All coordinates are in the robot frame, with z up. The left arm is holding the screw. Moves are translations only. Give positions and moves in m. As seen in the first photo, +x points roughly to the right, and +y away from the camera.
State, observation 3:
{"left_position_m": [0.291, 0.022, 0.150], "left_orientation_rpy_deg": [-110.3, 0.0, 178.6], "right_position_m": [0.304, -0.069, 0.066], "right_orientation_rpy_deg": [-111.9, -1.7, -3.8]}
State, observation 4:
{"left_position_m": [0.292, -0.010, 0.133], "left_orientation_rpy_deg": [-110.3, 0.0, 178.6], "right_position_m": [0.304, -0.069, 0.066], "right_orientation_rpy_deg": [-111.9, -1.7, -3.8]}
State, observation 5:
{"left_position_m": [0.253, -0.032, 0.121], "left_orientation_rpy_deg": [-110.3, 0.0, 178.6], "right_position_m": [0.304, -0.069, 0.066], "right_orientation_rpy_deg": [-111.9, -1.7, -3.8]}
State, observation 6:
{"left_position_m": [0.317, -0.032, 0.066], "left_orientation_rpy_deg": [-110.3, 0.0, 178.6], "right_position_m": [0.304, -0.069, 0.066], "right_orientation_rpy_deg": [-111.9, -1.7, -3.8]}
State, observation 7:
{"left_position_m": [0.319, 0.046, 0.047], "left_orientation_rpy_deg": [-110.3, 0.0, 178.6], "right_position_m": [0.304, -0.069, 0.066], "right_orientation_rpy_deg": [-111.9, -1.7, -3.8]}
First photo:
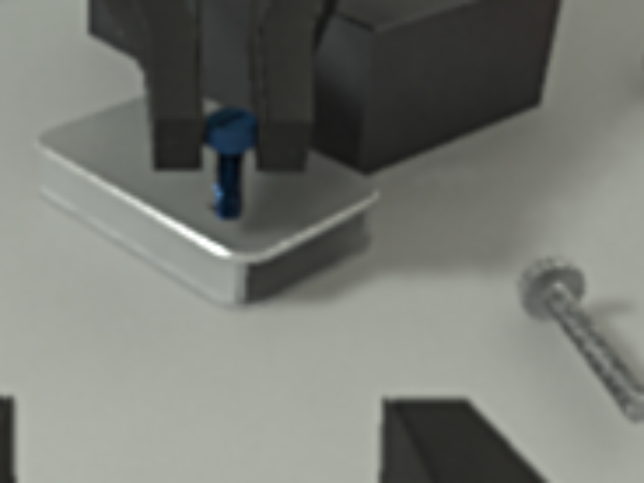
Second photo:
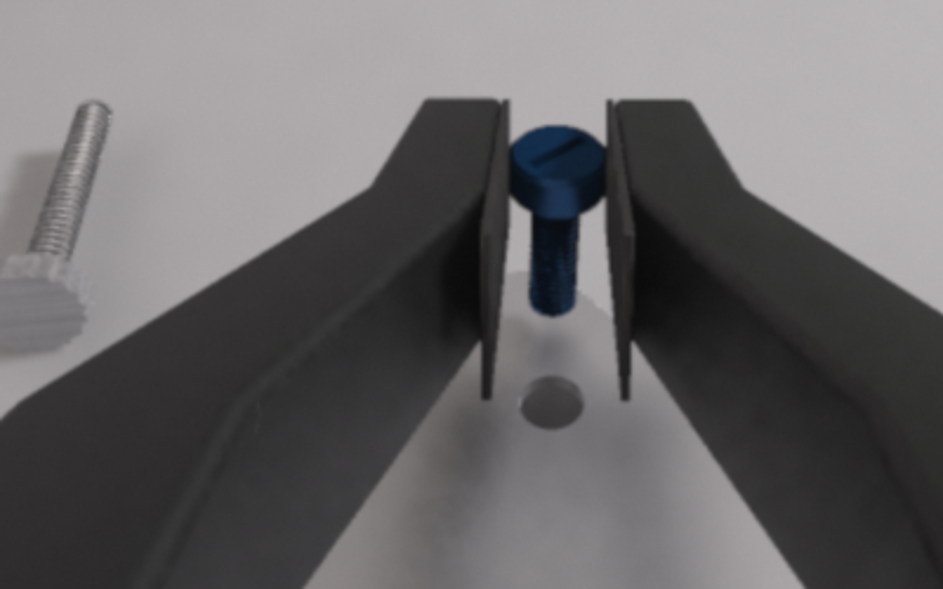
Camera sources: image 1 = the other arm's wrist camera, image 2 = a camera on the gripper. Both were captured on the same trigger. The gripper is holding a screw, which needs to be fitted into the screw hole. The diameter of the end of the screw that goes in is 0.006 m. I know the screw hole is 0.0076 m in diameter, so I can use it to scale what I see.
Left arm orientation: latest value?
[-110.3, 0.0, 178.6]
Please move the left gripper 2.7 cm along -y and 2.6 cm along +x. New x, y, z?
[0.345, 0.019, 0.047]
